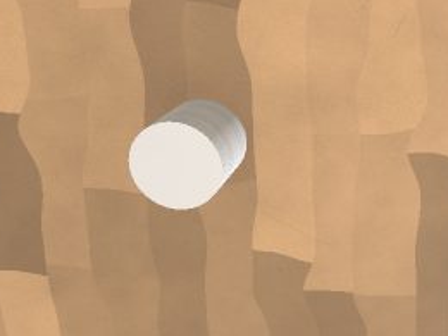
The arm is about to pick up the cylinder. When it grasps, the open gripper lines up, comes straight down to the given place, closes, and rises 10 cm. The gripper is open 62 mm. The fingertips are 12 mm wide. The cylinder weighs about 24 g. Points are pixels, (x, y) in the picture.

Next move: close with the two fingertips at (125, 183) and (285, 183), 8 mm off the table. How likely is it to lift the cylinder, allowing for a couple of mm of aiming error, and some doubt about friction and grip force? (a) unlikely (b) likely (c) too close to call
c
